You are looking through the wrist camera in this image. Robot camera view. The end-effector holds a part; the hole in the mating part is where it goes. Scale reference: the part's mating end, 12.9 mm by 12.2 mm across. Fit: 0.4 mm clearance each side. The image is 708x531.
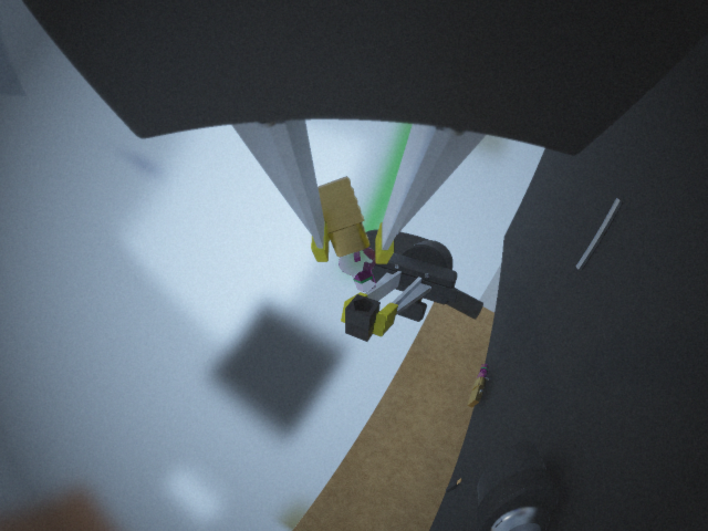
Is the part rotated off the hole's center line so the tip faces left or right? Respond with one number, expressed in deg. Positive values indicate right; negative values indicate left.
21.5
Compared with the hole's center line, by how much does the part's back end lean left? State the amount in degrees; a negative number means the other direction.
21.5
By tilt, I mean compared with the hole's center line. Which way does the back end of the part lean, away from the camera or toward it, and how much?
Away from the camera, 3.8 degrees.
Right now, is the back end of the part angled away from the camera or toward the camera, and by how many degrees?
Away from the camera, 3.8 degrees
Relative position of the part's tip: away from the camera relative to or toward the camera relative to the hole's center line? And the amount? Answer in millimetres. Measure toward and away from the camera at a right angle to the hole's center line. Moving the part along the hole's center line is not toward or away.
4.3 mm away
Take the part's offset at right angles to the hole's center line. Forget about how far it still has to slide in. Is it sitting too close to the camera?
No
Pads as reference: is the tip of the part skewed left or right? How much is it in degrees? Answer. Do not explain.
21.2° right
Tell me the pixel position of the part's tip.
[367, 286]
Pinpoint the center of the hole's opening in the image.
[363, 305]
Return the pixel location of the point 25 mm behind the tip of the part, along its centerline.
[354, 253]
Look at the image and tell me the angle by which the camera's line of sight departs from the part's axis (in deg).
58.9
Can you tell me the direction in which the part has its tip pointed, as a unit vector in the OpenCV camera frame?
[0.32, 0.83, 0.46]
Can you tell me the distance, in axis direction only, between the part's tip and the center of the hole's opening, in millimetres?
11.8
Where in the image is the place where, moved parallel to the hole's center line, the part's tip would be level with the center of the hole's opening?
[366, 300]
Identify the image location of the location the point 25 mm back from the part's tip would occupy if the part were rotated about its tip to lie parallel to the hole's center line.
[370, 252]
